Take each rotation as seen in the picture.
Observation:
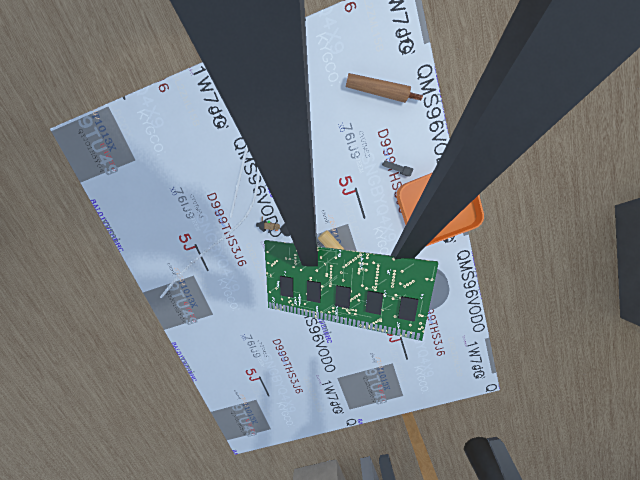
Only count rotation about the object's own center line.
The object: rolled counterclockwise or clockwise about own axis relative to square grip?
clockwise
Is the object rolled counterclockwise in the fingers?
no
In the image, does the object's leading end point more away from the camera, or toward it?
away
